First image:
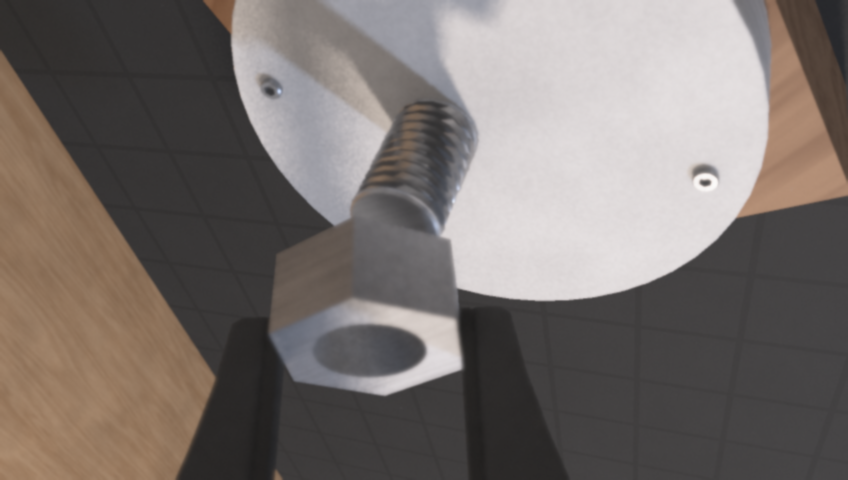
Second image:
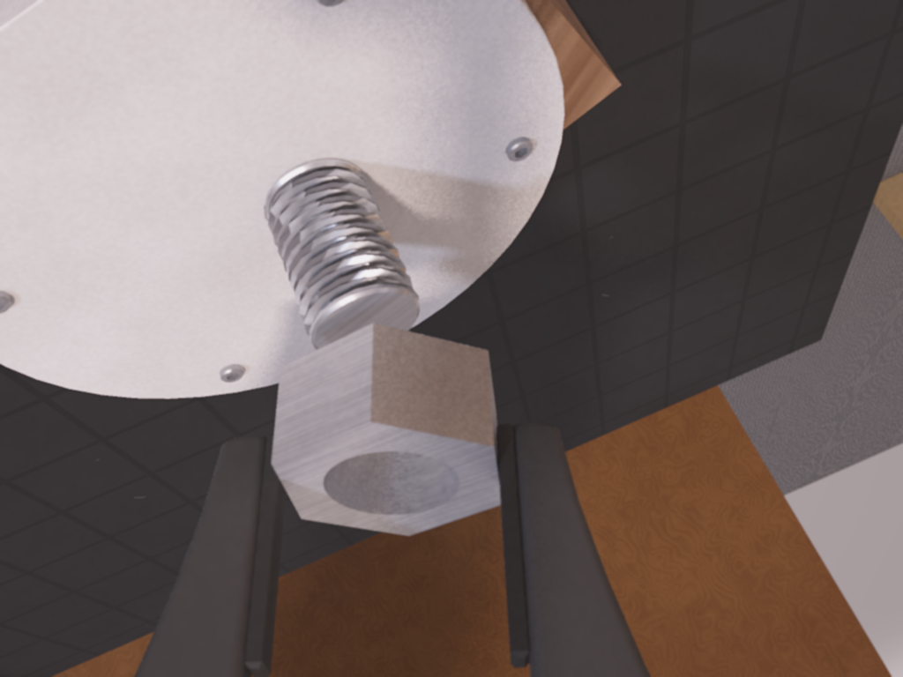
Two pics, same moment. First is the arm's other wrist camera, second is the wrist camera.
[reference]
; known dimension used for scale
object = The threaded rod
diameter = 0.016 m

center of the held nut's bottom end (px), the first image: (371, 272)
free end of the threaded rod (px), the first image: (393, 225)
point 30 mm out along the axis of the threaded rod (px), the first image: (322, 379)
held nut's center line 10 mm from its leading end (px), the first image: (370, 330)
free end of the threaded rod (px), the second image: (367, 326)
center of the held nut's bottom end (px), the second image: (392, 389)
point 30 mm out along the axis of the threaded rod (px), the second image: (446, 527)
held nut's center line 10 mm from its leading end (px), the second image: (392, 458)
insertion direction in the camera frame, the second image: [-0.36, -0.80, 0.48]
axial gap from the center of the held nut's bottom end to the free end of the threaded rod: 10.3 mm
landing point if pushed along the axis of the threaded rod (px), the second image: (367, 326)
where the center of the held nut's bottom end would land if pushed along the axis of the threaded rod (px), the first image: (393, 225)

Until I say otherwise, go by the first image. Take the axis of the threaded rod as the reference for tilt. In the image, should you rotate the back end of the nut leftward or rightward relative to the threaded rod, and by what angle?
Leftward, 20°

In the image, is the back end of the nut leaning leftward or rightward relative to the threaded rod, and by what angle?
Rightward, 20°
